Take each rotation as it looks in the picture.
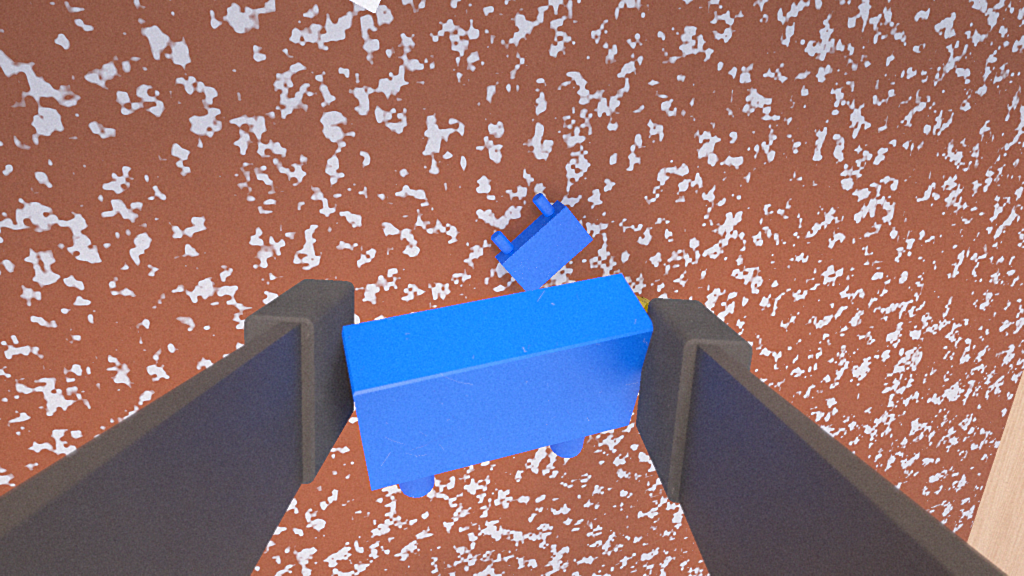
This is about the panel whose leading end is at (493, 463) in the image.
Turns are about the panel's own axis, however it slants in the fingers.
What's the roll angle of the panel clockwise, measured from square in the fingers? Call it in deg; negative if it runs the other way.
-19
